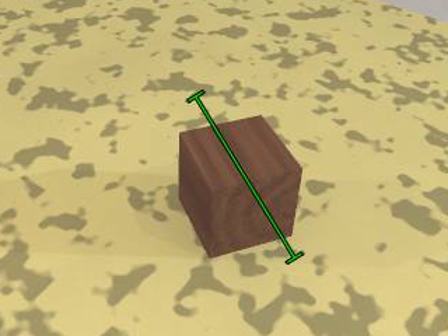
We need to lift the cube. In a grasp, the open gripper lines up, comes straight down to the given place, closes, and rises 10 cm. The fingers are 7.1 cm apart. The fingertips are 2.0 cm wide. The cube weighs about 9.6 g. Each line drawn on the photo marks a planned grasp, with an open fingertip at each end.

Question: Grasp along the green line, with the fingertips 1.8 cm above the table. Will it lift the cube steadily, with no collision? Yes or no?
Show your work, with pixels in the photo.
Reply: Open fingertips: (195, 96) and (294, 257)
Way in: clear.
The fingers overlap it by 0.7 cm from their tips.
Width at the pads: 2.4 cm
Once gripped, the pads press on it head-on.
Weight: about 9.6 g
Center of mass: (236, 184), 0.1 cm horizontally from the middle of where it's gripped
The pads can hold that.
Answer: Yes
